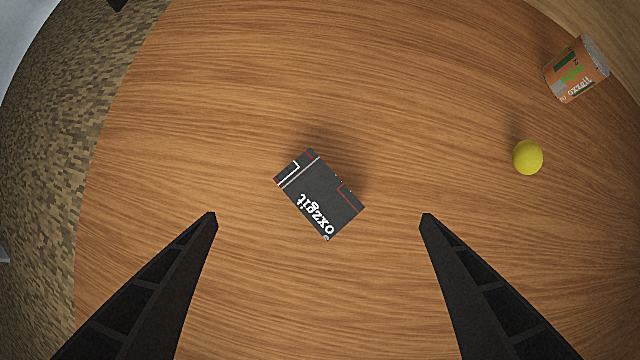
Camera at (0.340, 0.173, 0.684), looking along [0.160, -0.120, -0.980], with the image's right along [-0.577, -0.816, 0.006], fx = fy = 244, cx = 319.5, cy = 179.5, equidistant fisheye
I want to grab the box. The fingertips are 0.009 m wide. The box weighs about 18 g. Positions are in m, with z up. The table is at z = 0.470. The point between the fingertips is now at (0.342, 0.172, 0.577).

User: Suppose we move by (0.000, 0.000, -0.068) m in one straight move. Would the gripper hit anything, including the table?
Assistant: No.

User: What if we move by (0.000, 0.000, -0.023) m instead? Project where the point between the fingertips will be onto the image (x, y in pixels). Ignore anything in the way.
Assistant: (318, 223)

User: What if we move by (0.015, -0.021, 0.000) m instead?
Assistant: (337, 168)
